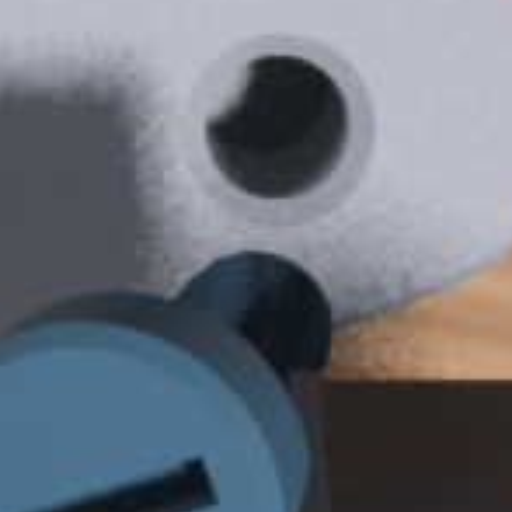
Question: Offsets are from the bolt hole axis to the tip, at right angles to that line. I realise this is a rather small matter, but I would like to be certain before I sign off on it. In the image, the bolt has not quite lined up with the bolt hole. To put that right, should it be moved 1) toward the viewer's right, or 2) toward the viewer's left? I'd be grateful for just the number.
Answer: 1
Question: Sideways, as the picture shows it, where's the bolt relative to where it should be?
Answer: Too far left
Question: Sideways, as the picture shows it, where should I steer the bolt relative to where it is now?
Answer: Further right
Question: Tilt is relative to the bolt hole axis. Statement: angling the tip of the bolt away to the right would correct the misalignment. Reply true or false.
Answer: false
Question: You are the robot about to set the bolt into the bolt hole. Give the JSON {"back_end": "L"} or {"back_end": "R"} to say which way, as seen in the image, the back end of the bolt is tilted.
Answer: {"back_end": "L"}
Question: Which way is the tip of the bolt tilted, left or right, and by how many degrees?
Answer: Right, 16 degrees
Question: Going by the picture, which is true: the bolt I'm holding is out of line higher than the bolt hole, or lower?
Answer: lower
